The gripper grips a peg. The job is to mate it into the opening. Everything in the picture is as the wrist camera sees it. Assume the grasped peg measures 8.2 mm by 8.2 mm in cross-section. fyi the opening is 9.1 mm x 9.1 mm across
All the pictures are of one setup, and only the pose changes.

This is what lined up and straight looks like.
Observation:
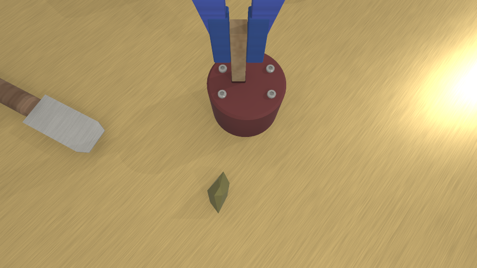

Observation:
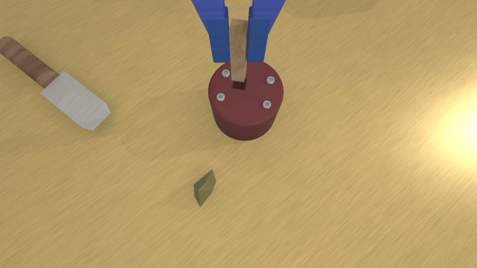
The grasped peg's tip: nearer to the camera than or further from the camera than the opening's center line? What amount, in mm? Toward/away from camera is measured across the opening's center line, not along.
0.0 mm

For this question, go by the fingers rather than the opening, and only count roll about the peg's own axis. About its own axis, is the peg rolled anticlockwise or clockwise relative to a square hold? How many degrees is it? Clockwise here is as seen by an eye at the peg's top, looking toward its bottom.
clockwise, 9.9 deg

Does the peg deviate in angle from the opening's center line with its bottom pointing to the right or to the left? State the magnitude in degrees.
right, 0.1 deg
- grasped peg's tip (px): (238, 75)

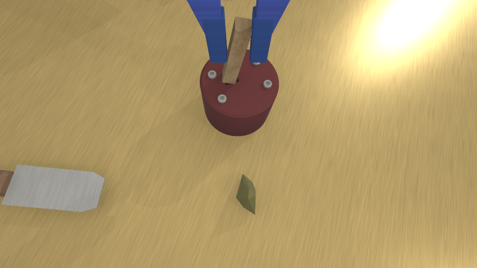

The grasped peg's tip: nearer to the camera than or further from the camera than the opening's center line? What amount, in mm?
nearer, 0.9 mm

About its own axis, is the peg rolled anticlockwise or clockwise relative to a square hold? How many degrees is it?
anticlockwise, 0.5 deg

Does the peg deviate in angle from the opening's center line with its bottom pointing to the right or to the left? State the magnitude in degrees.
left, 8.4 deg
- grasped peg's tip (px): (228, 77)
